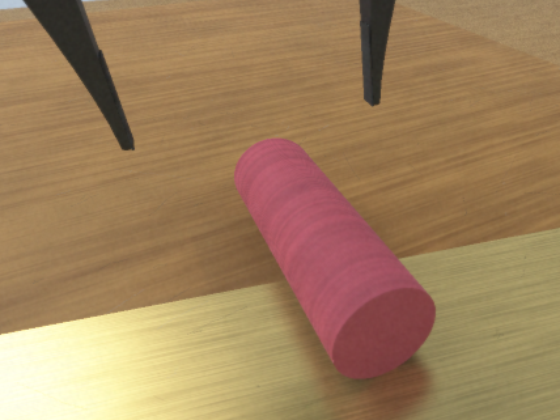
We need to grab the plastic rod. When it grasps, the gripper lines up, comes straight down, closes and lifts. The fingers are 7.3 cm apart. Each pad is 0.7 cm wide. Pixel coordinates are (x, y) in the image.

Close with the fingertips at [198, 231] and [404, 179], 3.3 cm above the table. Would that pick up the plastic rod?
No
